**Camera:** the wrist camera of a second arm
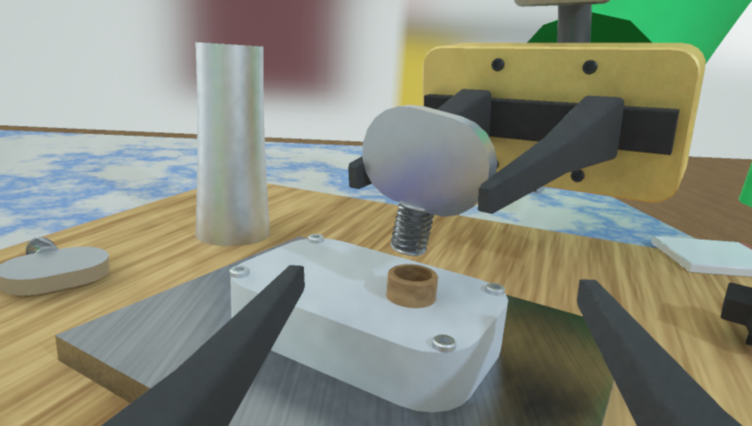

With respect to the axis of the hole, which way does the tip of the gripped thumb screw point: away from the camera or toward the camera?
away
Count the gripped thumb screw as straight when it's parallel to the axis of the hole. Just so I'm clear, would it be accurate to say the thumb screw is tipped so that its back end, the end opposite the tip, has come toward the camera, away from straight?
Yes
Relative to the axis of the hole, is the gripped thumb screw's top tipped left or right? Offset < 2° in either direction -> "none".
right
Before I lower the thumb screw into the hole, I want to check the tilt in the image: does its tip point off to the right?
No
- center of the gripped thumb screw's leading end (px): (408, 248)
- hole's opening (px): (413, 273)
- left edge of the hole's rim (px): (393, 271)
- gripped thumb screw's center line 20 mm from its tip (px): (423, 177)
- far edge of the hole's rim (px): (413, 265)
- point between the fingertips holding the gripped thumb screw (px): (413, 188)
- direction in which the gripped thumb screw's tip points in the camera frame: [-0.17, 0.92, 0.36]
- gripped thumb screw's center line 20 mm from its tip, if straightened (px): (414, 175)
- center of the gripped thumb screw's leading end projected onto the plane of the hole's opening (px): (406, 271)
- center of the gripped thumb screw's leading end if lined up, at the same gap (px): (415, 250)
